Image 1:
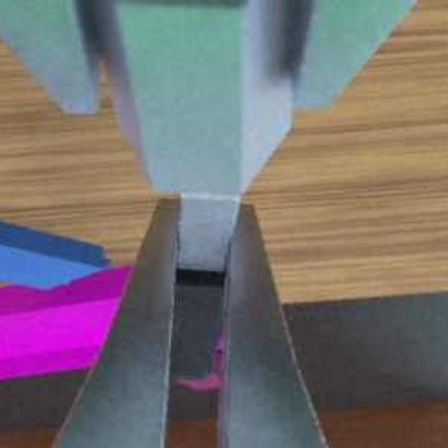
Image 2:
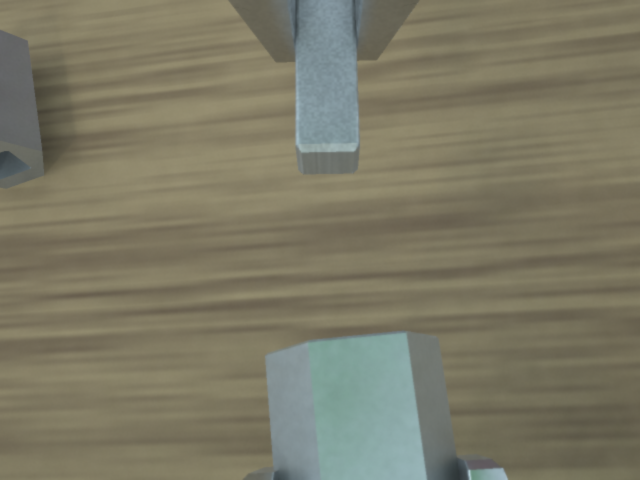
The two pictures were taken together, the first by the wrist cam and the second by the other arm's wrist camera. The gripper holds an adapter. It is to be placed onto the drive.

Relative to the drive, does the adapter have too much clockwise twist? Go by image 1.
No.
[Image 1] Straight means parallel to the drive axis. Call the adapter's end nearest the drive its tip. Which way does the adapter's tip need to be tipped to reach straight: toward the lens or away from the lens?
Away from the lens, by 2.2°.
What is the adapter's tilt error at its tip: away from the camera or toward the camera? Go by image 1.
The tip is off by 2.2° toward the camera.
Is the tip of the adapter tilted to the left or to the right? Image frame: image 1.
The tip is tilted to the right.
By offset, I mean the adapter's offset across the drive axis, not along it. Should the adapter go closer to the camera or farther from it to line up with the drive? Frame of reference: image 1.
Farther
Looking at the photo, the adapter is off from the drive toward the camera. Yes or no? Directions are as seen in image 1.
Yes
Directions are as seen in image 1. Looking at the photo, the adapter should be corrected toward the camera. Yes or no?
No
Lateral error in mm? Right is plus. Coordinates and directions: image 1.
-2.2 mm
